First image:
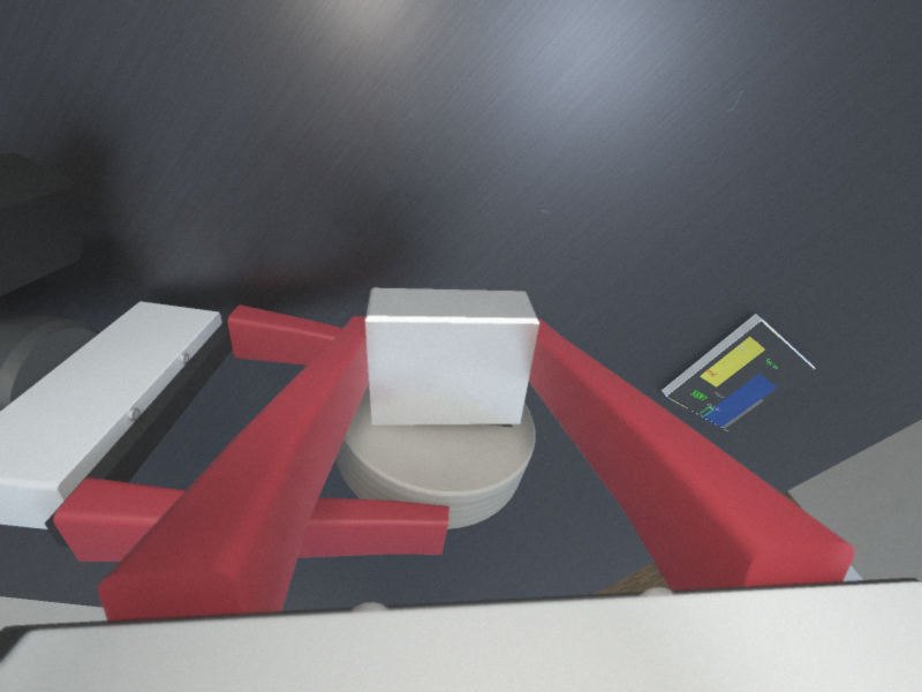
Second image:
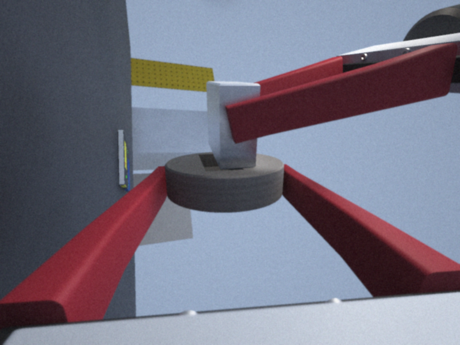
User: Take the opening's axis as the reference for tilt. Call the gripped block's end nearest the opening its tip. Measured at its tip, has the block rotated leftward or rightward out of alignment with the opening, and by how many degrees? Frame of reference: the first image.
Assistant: Rightward, 9°
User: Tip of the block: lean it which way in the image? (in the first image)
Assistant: Left
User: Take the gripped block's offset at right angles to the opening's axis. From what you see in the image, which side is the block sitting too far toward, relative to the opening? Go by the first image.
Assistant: The right
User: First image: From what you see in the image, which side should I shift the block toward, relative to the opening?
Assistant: The left
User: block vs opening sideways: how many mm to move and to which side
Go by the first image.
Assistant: 2 mm, left
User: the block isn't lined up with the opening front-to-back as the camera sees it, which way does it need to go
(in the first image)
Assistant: back, away from the camera
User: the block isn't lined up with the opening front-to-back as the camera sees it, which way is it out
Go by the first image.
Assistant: forward, toward the camera
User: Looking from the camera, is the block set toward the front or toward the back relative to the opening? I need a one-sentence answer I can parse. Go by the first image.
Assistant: It is set toward the front.
